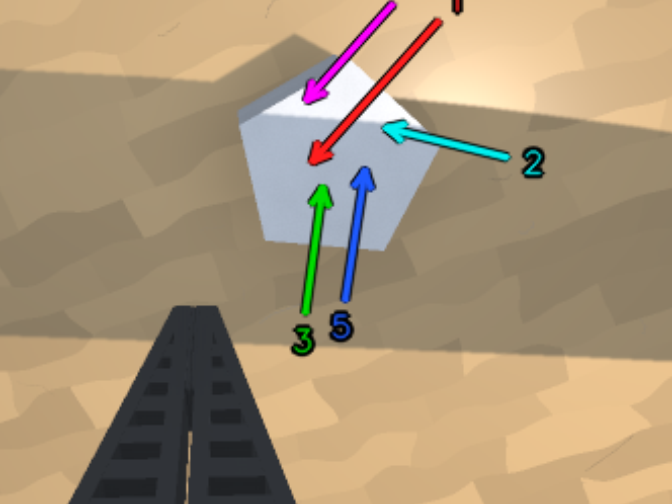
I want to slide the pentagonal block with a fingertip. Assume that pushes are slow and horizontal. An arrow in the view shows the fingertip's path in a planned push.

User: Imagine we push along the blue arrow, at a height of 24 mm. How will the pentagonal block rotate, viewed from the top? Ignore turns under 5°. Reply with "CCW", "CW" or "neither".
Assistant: CCW
